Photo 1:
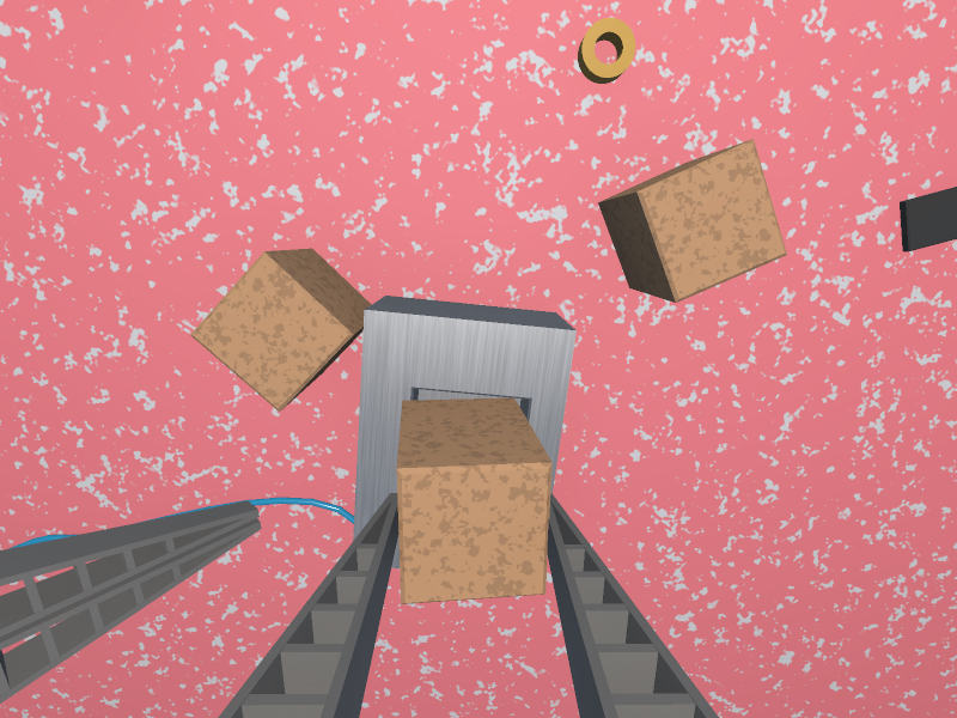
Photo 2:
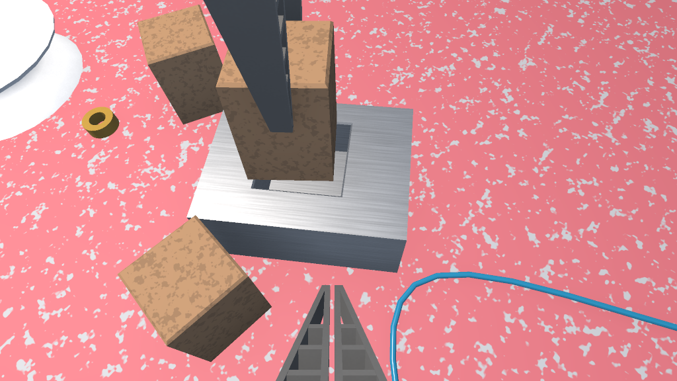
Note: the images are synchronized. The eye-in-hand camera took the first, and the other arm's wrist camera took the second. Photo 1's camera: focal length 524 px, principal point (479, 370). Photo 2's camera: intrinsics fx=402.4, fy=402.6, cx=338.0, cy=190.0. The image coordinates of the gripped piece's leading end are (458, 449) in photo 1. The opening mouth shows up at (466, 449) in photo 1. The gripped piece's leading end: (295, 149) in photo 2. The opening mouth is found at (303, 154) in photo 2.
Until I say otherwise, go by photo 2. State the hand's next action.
Swing the gripped piece's tail end 2° left and 5° closer to the camera, pivoting on its leading end. Roll it 5° clockwise, as seen from its tail end. Shift the gripped piece 3.8 mm right and 1.8 mm farther from the camera. Then guide it straight in.

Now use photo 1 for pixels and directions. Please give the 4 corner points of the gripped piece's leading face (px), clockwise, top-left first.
(405, 402), (510, 400), (507, 493), (408, 498)

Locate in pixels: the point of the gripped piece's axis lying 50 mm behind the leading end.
(472, 523)

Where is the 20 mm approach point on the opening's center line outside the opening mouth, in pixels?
(465, 471)

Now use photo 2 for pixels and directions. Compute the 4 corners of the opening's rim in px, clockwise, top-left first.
(271, 117), (350, 124), (340, 195), (252, 187)

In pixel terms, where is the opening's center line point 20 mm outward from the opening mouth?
(299, 130)

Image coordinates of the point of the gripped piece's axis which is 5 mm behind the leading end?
(293, 142)

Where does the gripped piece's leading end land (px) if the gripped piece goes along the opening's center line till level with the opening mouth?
(297, 158)

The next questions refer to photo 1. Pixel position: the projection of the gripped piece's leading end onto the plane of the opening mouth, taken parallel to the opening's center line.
(459, 441)
